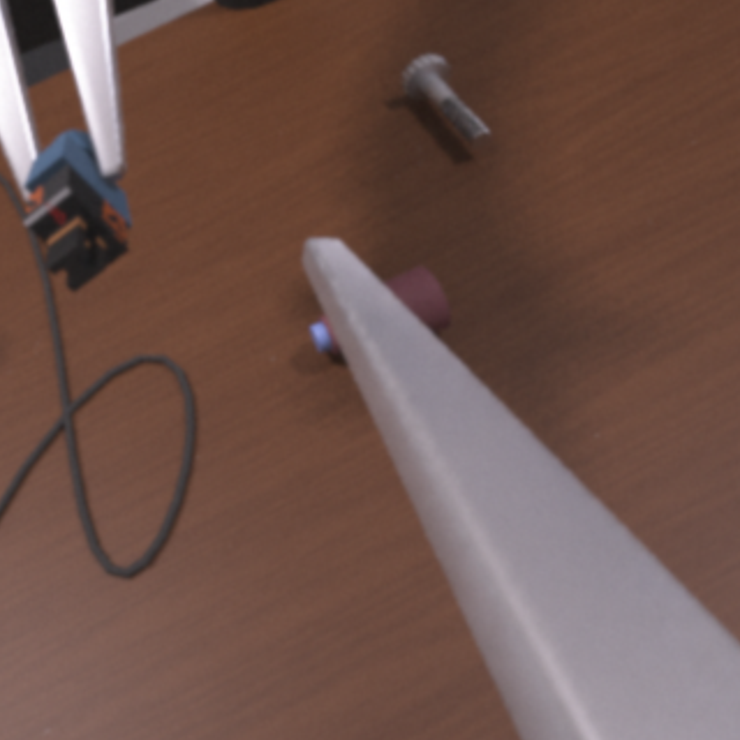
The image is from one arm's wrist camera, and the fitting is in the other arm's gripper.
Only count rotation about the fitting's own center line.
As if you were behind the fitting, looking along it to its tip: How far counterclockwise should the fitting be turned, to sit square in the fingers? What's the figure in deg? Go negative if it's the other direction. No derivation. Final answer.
19.6
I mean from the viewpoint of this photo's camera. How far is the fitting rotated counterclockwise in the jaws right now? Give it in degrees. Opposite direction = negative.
19.6
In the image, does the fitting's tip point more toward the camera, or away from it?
toward
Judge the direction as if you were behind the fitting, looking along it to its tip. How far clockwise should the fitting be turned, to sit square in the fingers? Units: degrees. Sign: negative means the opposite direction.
-19.6
